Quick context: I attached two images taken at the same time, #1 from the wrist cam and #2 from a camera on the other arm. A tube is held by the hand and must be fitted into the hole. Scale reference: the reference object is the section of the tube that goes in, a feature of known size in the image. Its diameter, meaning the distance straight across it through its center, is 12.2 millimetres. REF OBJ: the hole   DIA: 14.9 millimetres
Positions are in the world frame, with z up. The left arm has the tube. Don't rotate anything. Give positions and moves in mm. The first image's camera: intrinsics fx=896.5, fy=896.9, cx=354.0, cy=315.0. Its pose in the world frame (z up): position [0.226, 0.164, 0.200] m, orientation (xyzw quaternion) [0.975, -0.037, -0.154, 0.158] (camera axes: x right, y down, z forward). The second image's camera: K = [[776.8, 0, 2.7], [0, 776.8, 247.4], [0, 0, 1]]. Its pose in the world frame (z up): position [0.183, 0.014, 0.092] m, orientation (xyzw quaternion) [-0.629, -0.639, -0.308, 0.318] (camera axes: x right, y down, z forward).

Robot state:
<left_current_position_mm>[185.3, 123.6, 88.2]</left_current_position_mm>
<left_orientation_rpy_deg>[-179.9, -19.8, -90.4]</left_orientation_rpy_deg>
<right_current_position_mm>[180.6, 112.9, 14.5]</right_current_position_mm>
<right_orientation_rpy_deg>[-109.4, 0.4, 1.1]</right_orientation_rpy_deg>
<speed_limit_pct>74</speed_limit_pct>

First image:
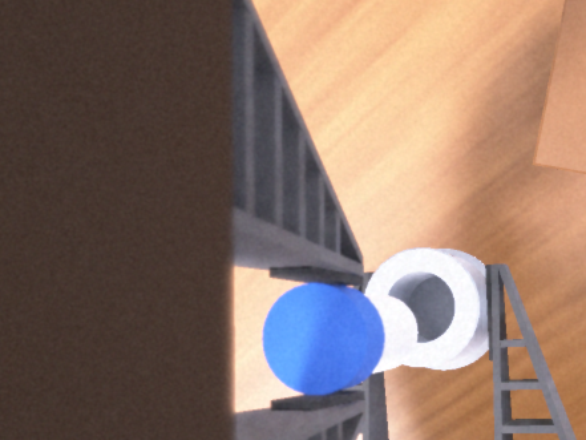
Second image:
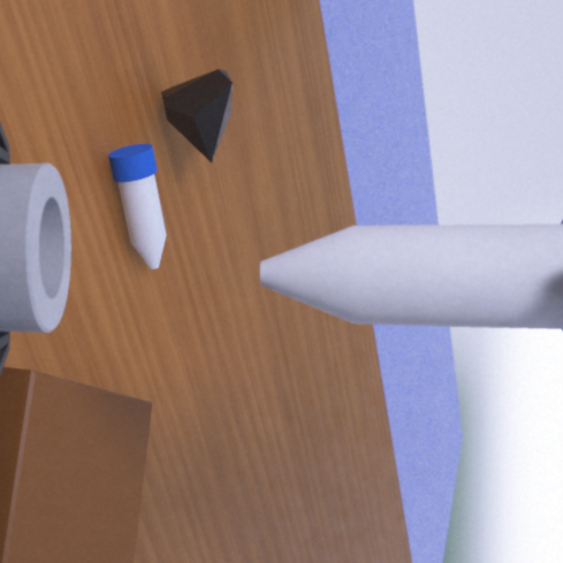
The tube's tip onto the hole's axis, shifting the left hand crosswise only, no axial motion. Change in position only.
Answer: [-3.4, 4.6, -1.6]
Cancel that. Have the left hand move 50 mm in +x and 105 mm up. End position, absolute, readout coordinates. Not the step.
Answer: [235.3, 123.6, 193.2]
